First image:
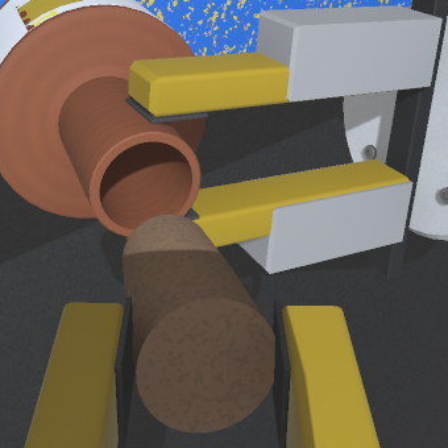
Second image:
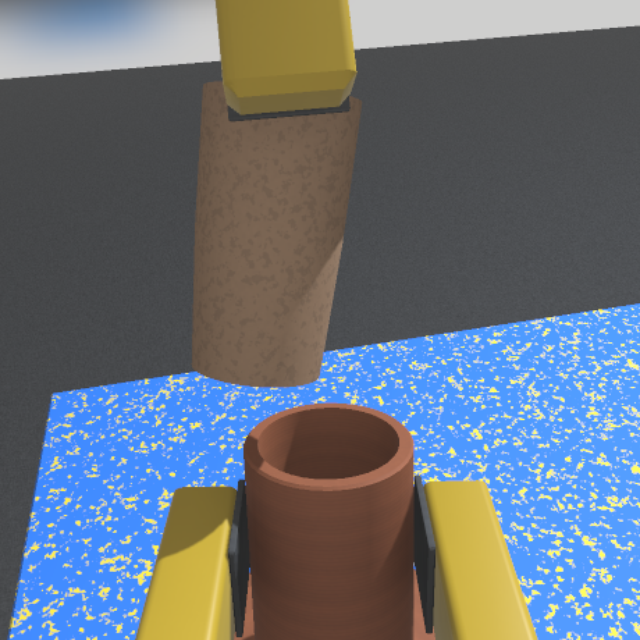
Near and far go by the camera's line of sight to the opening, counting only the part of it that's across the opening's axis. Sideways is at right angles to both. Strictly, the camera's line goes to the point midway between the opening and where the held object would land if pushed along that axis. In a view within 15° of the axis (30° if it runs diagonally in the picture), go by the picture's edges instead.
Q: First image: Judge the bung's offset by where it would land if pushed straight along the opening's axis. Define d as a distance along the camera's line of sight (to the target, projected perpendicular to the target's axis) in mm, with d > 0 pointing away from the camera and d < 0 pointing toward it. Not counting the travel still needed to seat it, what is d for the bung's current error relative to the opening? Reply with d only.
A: 10

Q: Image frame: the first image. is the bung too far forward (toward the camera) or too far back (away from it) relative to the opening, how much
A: too far back, 10 mm

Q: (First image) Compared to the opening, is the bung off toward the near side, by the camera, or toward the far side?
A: Toward the far side, 10 mm.

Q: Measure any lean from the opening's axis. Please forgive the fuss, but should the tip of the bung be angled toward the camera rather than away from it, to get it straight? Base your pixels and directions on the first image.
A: Yes

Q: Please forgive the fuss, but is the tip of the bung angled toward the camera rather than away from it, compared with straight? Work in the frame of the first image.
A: No

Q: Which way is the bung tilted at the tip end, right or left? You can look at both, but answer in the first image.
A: Right
